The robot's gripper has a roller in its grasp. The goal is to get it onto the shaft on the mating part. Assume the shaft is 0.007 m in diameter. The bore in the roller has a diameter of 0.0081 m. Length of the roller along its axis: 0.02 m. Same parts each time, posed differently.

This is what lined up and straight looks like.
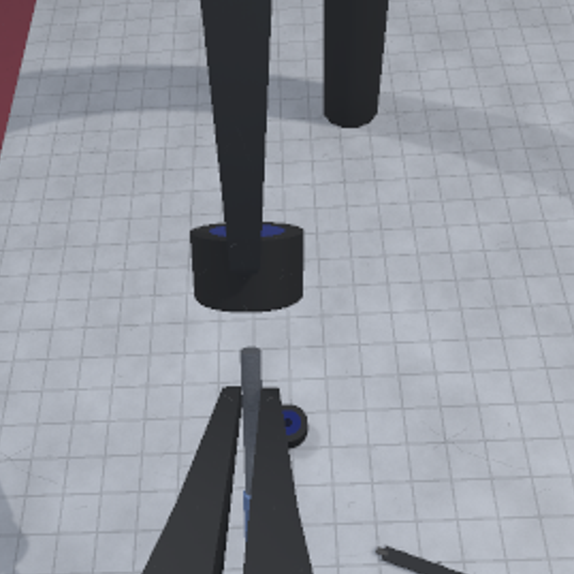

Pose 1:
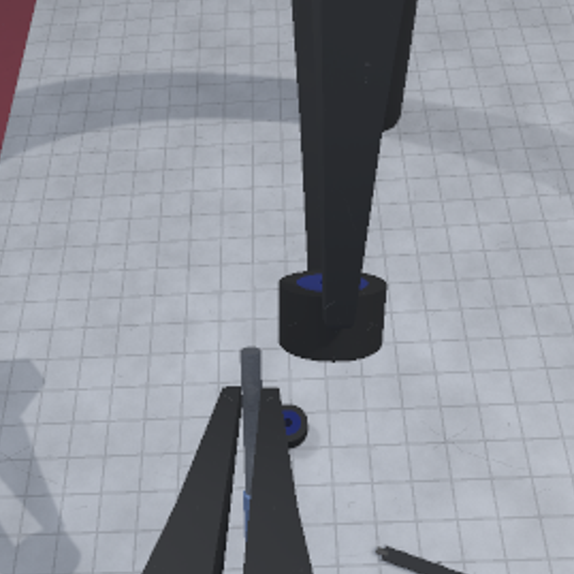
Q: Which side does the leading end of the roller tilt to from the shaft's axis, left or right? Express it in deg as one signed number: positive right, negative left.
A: 0
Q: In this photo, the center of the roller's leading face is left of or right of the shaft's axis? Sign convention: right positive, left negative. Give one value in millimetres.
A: 26.2
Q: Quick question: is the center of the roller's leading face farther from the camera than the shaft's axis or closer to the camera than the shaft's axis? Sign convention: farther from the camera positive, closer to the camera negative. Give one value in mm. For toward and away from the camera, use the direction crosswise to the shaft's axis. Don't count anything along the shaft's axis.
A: 2.2
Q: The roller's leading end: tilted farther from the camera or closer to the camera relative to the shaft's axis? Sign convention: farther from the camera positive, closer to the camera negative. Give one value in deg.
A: 0
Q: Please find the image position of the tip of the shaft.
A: (250, 350)

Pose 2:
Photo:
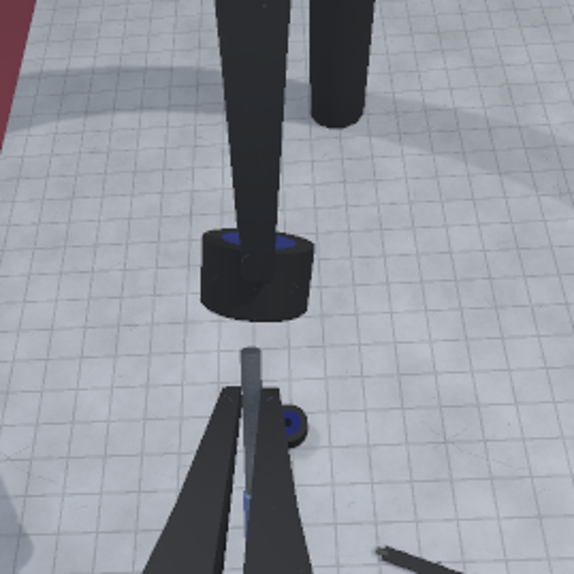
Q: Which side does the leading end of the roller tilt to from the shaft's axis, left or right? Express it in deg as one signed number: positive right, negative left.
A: -6
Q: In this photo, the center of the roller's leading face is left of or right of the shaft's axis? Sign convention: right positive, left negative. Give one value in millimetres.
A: 1.5
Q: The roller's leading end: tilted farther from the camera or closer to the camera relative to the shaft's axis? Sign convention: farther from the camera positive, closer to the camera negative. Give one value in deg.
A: 1
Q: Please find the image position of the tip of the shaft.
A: (250, 350)

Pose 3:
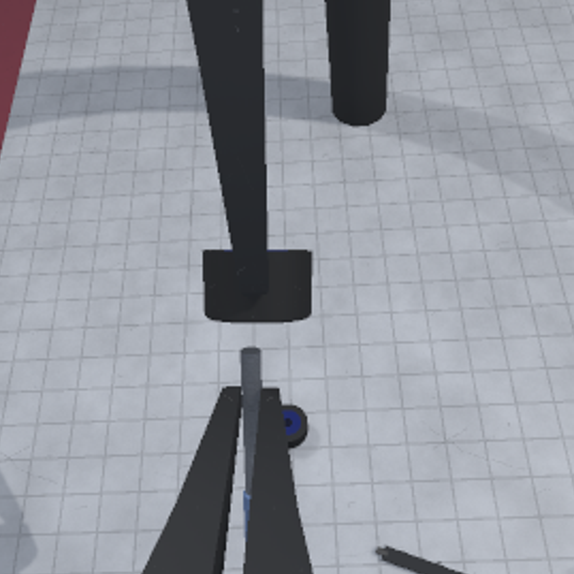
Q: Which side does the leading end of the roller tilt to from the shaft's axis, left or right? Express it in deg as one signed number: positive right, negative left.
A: -1
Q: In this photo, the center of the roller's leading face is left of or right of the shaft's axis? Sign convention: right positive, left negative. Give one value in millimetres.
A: 2.7
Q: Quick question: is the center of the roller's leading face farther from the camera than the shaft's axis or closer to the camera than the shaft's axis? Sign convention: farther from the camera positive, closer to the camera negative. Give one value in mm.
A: -0.2
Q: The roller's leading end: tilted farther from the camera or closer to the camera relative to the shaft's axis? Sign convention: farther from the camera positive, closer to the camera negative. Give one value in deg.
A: -10
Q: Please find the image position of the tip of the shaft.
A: (250, 350)

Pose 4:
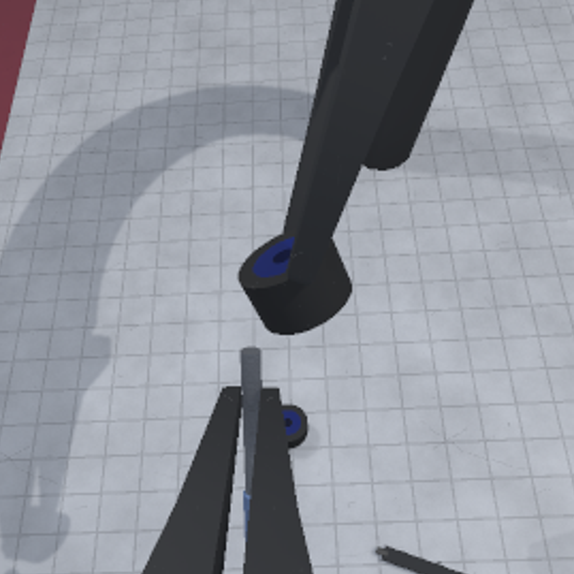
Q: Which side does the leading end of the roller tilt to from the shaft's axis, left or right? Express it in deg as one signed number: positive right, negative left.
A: 25
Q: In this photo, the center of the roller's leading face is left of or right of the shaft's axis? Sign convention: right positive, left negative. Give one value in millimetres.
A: 19.4
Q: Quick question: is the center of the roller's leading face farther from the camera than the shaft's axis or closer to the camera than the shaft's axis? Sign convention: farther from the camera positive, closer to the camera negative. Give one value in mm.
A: 19.0
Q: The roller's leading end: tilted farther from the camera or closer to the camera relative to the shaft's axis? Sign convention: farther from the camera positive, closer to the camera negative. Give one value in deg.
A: 15
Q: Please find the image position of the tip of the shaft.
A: (250, 350)

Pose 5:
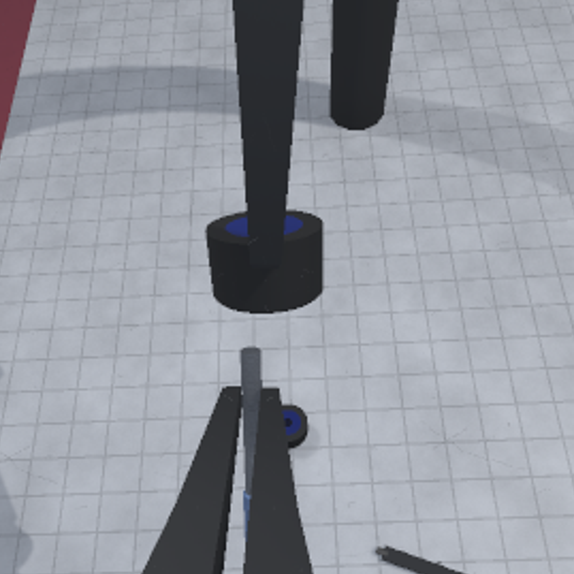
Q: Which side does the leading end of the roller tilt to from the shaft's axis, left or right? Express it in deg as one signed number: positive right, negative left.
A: 3
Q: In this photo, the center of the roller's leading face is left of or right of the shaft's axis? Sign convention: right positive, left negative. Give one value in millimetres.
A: 6.0
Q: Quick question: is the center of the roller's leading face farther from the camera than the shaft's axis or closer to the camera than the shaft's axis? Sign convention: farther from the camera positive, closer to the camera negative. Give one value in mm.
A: -2.6
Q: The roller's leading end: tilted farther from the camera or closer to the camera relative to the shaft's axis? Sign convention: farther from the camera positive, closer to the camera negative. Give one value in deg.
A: 7
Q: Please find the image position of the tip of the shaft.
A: (250, 350)

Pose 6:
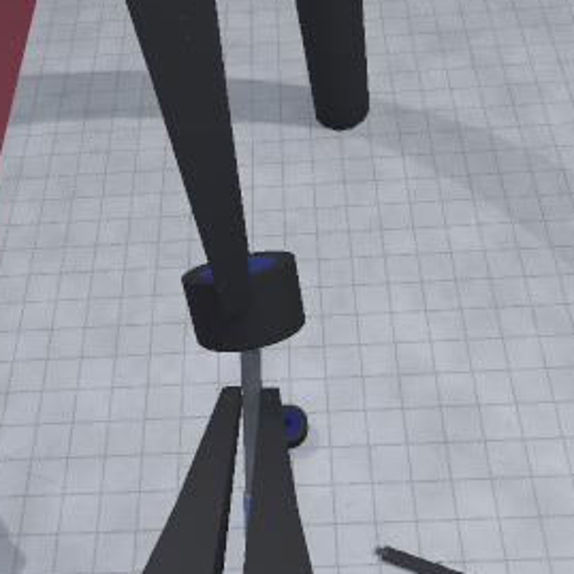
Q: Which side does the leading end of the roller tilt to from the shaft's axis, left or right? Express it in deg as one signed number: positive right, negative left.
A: 10
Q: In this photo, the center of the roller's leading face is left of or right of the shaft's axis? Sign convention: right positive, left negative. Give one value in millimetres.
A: 0.5
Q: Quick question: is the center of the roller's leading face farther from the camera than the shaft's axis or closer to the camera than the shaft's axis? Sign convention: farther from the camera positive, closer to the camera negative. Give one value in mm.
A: -7.9
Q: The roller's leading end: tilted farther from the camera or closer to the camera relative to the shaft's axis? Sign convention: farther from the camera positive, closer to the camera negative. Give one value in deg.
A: -1
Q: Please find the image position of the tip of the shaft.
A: (250, 350)

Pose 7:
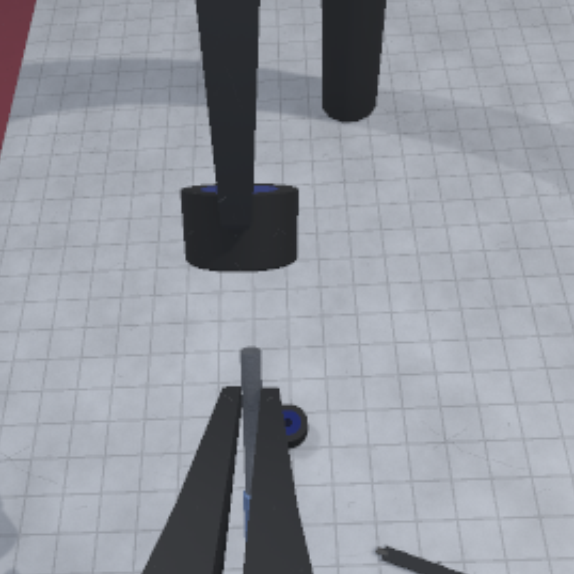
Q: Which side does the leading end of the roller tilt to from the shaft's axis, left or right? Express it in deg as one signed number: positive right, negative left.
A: 0
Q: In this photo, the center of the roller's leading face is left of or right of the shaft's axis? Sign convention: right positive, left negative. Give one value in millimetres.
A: -1.8
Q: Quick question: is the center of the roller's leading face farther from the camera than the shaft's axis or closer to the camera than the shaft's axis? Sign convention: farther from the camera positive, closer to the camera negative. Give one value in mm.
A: -0.1
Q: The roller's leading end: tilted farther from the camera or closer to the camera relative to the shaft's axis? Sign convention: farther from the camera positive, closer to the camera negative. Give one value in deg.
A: 0
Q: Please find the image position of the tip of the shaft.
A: (250, 350)
